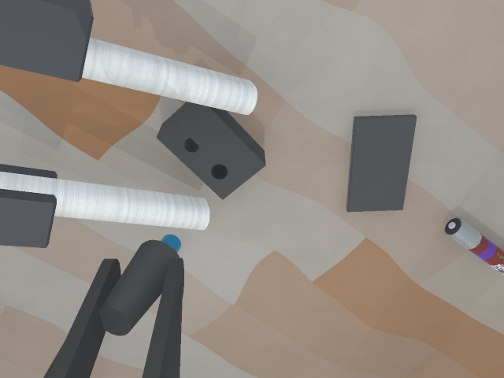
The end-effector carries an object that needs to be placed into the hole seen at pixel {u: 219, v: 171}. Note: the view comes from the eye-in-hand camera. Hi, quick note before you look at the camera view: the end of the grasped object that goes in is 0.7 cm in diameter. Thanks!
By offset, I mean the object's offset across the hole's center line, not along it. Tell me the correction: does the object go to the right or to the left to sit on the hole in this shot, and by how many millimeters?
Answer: To the right, 13 millimeters
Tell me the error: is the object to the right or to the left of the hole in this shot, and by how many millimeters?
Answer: To the left, 13 millimeters
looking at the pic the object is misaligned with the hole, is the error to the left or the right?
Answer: to the left
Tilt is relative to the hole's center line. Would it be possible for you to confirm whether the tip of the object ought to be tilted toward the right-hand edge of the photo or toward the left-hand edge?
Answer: It ought to be tilted toward the left-hand edge.
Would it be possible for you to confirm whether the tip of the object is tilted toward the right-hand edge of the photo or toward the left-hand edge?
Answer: It is tilted toward the right-hand edge.
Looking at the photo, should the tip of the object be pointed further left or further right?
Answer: It should be pointed further left.
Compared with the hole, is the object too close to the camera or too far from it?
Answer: Too far
